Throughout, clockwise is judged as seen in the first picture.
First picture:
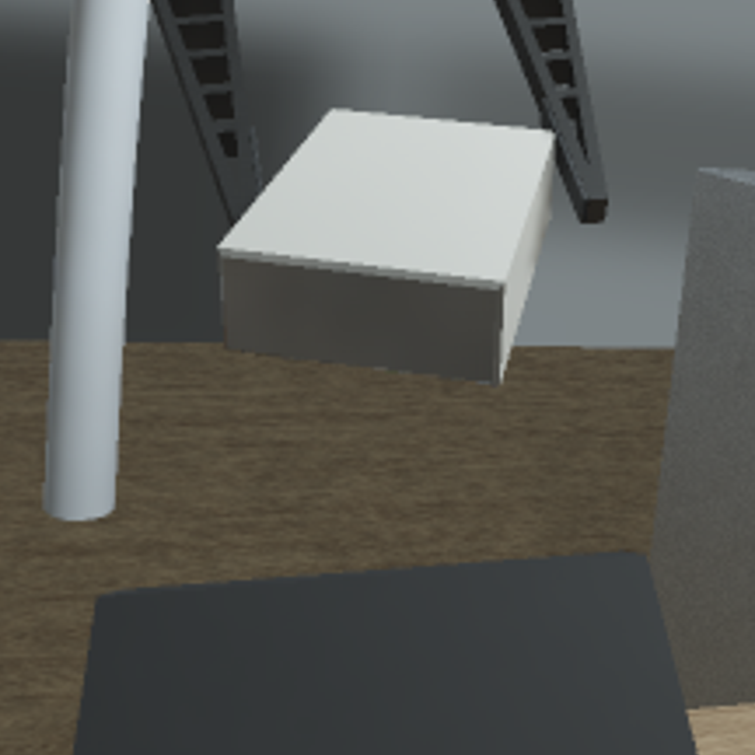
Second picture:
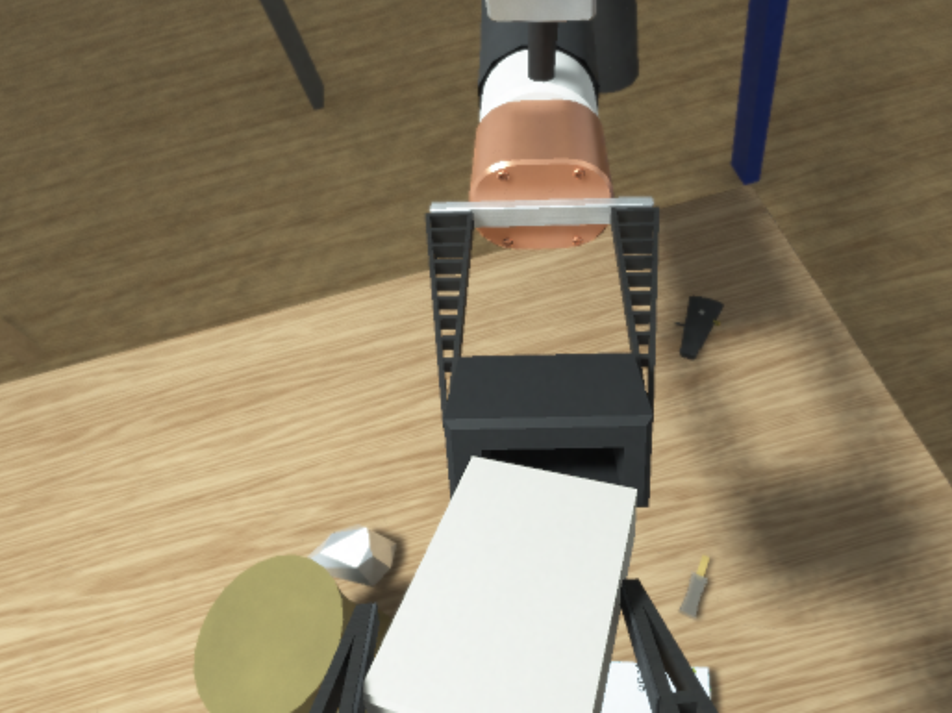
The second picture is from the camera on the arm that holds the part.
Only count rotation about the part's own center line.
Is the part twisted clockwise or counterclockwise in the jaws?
clockwise
